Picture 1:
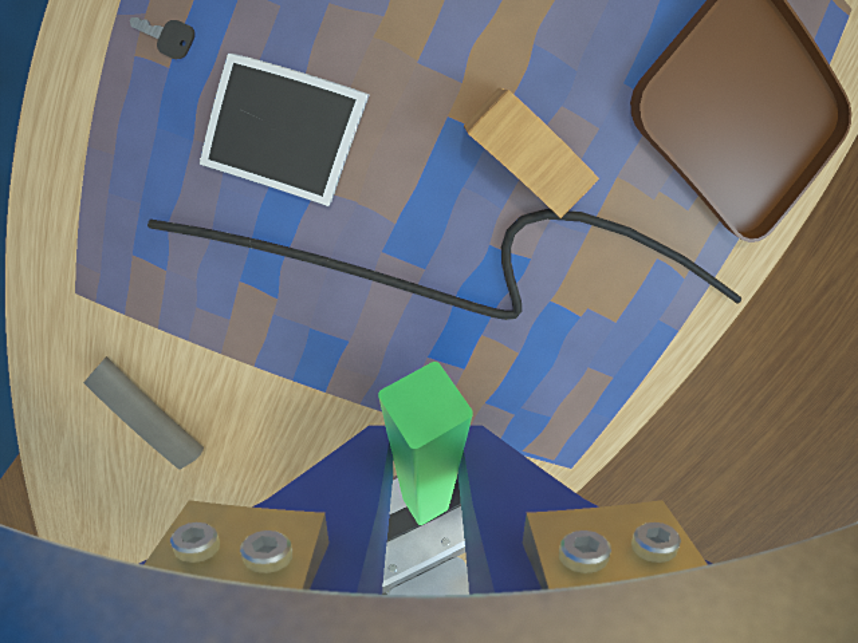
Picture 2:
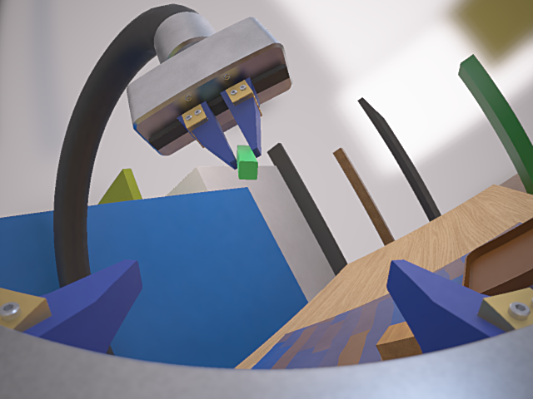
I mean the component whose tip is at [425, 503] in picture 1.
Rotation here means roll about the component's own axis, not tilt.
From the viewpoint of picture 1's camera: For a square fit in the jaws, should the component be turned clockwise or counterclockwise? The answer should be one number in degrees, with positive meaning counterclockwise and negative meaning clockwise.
-32
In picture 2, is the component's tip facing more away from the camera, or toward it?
toward
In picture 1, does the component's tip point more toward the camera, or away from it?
away
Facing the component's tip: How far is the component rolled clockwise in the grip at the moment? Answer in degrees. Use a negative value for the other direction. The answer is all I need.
32
